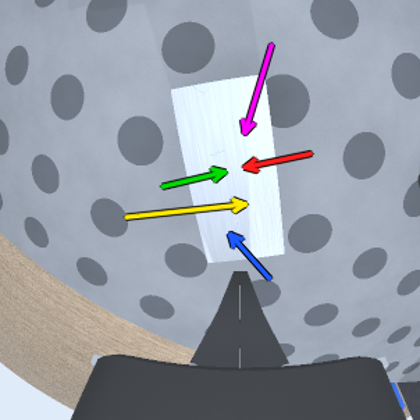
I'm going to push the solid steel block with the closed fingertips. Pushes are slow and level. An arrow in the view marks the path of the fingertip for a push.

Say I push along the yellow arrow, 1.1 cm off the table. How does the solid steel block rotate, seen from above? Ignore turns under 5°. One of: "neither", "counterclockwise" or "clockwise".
counterclockwise
